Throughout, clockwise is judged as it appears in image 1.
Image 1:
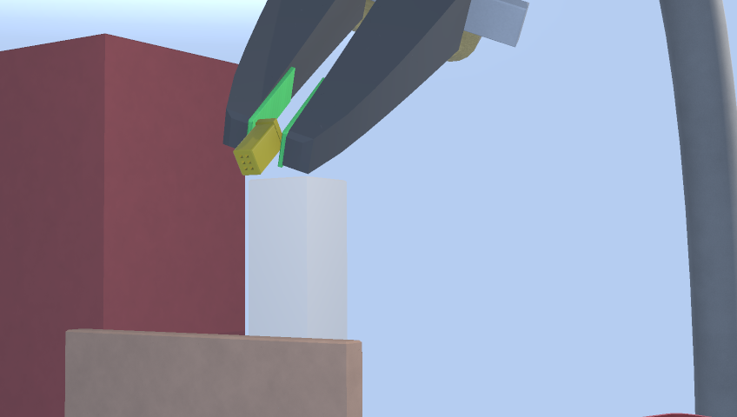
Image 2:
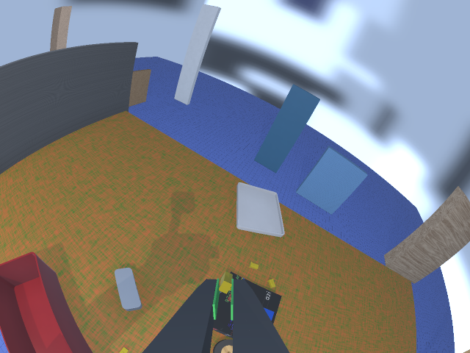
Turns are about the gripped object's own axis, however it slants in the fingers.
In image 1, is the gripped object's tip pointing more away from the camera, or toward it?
toward

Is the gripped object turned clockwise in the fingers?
no

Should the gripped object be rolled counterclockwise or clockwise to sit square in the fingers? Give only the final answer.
clockwise
